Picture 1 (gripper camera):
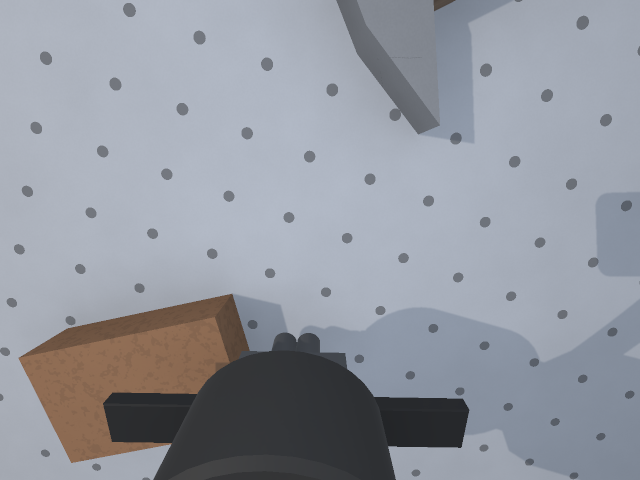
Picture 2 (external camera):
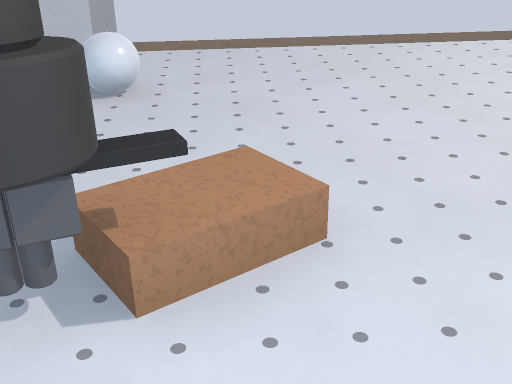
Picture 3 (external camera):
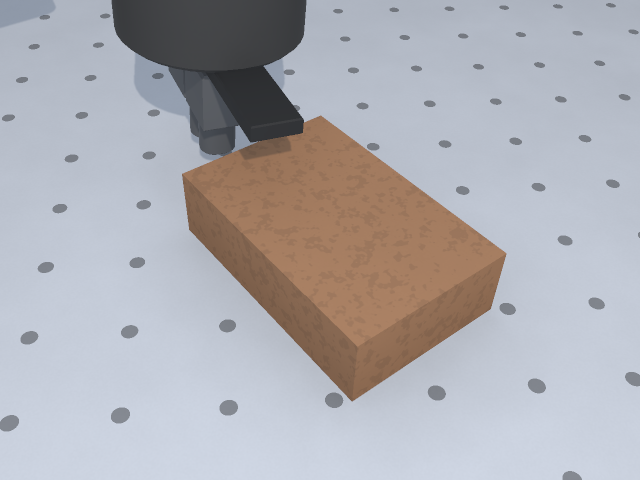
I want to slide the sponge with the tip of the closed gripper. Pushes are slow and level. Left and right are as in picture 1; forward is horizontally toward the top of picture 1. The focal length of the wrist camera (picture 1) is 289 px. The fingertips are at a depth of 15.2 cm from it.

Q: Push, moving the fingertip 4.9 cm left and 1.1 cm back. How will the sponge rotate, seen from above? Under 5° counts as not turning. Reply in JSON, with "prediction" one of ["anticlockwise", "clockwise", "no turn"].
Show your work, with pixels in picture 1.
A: The push goes from (297, 343) to (206, 361).
In picture 1, it goes mostly left.
The center of mass is at (154, 375).
The push's line passes through the center of mass.
Pushing left, through the center of mass, slides it with almost no turn.
Answer: {"prediction": "no turn"}

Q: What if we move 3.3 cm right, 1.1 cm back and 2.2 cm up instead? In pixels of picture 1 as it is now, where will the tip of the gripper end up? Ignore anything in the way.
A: (364, 391)

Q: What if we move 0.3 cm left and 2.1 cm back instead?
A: (292, 378)
